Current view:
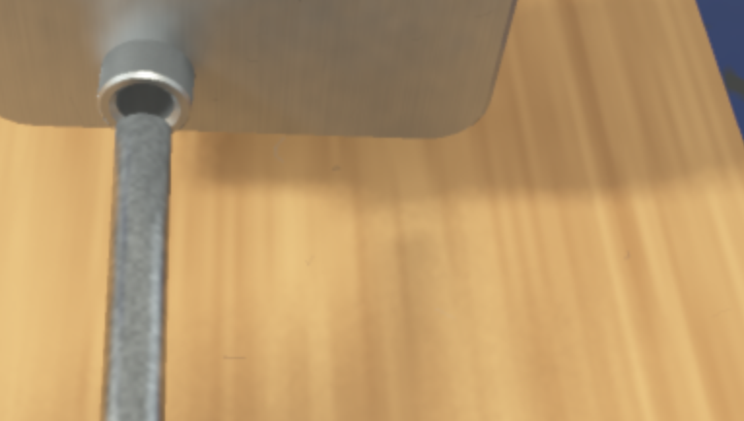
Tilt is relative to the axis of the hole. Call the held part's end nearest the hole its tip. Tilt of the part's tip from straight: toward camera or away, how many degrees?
Toward, 6°

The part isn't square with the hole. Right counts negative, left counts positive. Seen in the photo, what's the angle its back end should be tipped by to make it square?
3°

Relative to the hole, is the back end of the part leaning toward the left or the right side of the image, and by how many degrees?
Toward the right side, 3 degrees

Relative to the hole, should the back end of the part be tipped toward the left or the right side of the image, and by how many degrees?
Toward the left side, 3 degrees
